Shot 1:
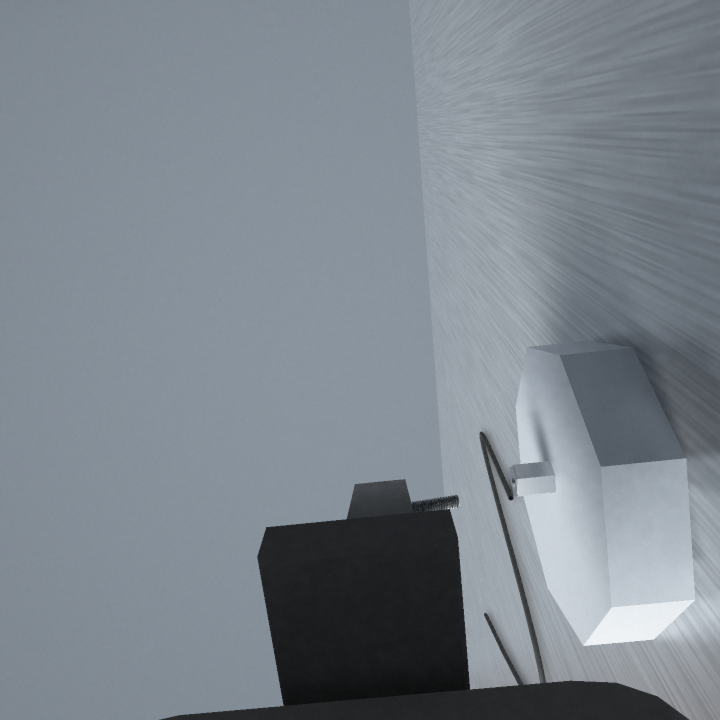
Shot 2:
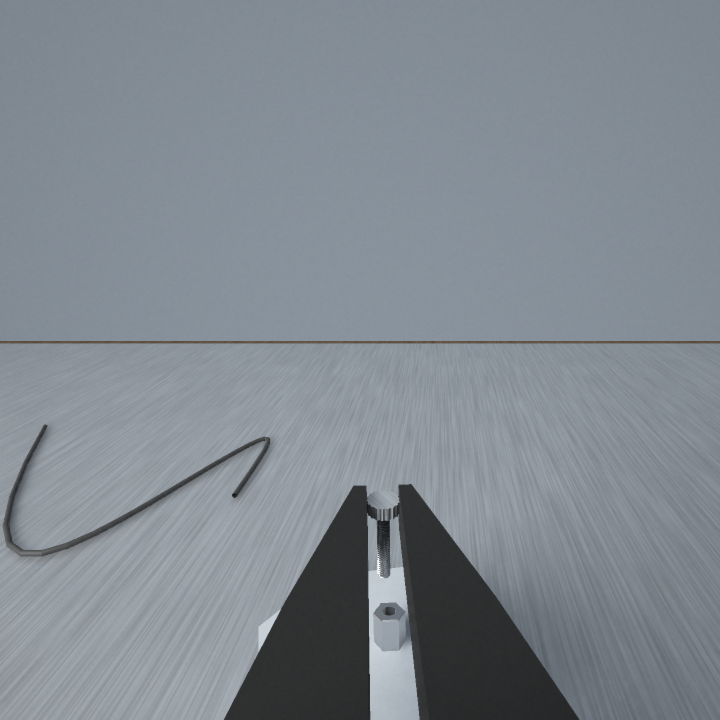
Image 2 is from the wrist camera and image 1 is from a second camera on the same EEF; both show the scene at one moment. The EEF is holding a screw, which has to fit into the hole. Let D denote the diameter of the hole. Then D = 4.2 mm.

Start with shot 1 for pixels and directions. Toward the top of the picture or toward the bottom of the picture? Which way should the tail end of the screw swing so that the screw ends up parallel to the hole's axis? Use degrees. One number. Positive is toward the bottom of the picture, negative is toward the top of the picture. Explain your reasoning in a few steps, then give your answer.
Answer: Tip at [458, 501]
10 mm back along its center line: [424, 506]
If it were straight, that would be at [424, 504]
The difference has a component of 1.7 px toward the bottom of the picture
At about 3.56 px/mm, that's 1.7 / 3.56 = 0.5 mm
Its tail end leans asin(0.5 / 10) = 3° that way, so its tip points toward the top of the picture
Final answer: -3
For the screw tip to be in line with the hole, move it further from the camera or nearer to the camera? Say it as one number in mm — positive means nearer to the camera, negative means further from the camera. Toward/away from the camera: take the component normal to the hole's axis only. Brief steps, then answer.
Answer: Shot 1: tip at [458, 501], hole at [513, 480]
Shot 2: tip at [383, 574], hole at [389, 611]
Let g be the gap along the axis, d the offset away from shot 1's camera, and s the offset downward in shot 1
s ≈ 4.2 mm
In shot 1 it looks 16.2 mm out along the axis: 0.98 g + 0.19 d = 16.2
In shot 2 it looks -1.4 mm across the axis (right is positive): -0.49 d - 0.87 s = -1.4
Solving: g = 17.4 mm, d = -4.6 mm
Final answer: -4.6
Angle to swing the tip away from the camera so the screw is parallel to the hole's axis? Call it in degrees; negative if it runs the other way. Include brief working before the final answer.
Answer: If it were straight, the screw would be seen about 84° from end-on
It's seen about 78° from end-on
Its tail end leans 84 - 78 = 6° nearer to the camera, so its tip points further from the camera
Final answer: -6
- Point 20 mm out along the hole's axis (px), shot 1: [446, 487]
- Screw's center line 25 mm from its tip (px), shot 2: [383, 504]
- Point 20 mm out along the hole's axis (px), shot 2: [388, 555]
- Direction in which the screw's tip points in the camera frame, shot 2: [0.02, 0.93, 0.36]
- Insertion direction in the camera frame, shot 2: [0.03, 0.97, 0.25]
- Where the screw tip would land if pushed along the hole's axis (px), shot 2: [384, 624]
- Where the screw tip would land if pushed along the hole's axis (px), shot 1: [518, 495]
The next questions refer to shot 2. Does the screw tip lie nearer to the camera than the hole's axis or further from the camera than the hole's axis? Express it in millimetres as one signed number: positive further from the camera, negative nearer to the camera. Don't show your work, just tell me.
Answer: -6.0
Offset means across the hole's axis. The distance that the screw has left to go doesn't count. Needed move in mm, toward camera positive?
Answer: -6.0 mm
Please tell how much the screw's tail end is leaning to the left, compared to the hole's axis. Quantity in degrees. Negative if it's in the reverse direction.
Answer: -1
